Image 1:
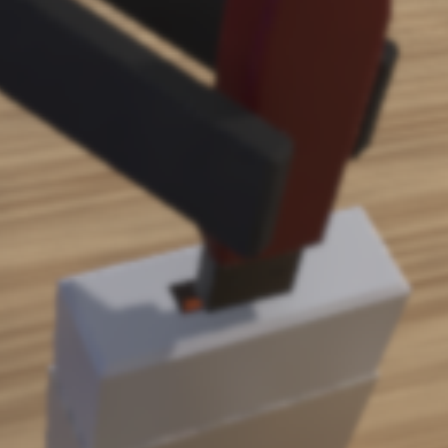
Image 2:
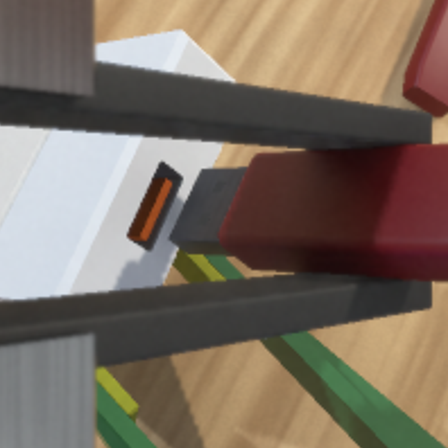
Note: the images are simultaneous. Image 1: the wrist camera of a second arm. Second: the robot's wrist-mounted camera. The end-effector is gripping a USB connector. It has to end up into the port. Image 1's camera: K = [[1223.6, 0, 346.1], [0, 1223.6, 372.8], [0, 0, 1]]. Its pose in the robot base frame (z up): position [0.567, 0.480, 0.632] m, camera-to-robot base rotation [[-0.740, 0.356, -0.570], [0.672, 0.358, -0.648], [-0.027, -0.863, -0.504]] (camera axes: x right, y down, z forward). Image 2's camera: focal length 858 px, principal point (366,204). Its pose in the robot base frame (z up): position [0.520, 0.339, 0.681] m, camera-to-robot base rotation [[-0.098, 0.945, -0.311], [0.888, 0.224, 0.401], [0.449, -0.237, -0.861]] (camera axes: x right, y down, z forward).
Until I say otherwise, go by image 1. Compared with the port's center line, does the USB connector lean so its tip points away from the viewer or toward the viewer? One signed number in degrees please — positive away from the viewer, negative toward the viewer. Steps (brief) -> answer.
If it were straight, the USB connector would be seen about 38° from end-on
It's seen about 38° from end-on
Its rear end leans 38 - 38 = 0°
Answer: 0

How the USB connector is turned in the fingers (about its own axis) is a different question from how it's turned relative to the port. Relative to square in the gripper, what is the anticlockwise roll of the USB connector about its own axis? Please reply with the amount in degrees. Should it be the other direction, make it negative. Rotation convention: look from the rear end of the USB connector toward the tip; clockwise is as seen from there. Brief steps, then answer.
Across its tip, its midline runs from (199,301) to (286,281)
Square in the fingers, that would run from (214,319) to (270,264)
So it's rolled about 31° clockwise
Answer: -31

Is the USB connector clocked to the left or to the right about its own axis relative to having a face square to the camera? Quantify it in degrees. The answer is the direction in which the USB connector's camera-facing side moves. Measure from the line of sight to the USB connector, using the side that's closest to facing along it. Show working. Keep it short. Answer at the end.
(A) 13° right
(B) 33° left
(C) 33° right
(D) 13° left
Across its tip, its midline runs from (199,301) to (286,281)
Square to the camera, that would run from (197,280) to (289,302)
So it's rolled about 33° to the right
Answer: C

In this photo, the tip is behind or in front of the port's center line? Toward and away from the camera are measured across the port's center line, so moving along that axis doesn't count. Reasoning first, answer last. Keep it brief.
Image 1: tip at (243,291), port at (218,288)
Image 2: tip at (194,210), port at (155,206)
Let g be the gap along the axis, d the offset away from image 1's camera, and s the offset to the right in image 1
s ≈ 3.2 mm
In image 1 it looks 0.4 mm out along the axis: 0.61 g + 0.79 d - 0.01 s = 0.4
In image 2 it looks 5.3 mm out along the axis: 0.64 g - 0.34 d + 0.68 s = 5.3
Solving: g = 3.7 mm, d = -2.3 mm
Answer: in front
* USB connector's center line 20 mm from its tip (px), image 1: (268,184)
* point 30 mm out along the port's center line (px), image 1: (255,125)
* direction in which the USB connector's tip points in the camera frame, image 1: [-0.21, 0.55, 0.81]
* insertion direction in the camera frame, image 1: [-0.22, 0.54, 0.81]
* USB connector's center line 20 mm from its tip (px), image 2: (298,211)
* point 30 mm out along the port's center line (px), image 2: (319,207)
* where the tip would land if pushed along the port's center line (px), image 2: (176,210)
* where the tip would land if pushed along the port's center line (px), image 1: (239,308)

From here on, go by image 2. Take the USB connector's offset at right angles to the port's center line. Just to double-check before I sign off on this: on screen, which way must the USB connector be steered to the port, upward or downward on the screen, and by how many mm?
Upward, 0.6 mm

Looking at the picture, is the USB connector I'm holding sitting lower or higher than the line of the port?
lower
